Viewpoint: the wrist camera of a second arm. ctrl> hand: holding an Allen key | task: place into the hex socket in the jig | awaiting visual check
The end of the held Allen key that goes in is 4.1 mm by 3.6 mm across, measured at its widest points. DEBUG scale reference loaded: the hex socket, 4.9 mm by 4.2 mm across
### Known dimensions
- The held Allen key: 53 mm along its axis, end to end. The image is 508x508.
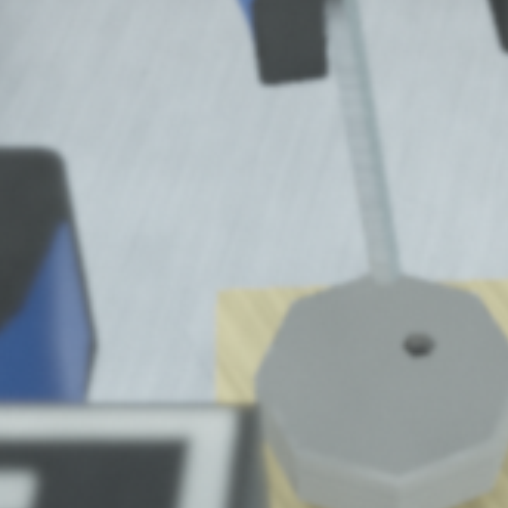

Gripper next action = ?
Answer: Swing the Allen key's tail end 7.2 degrees right and 2.6 degrees closer to the camera, pivoting on its leading end. Turn it 13.9 degrees counterclockwise, as seen from its tail end. Shift the Allen key 4.5 mm right and 5.6 mm farther from the camera. Then push it straight in.
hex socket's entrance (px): (419, 344)
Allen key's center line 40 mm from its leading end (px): (345, 29)
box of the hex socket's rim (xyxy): [402, 332, 436, 357]
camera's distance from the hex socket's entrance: 25.2 cm
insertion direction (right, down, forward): [-0.04, 0.69, 0.73]
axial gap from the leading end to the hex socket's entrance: 21.3 mm
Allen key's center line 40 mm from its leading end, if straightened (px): (390, 39)
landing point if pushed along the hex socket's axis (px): (385, 377)
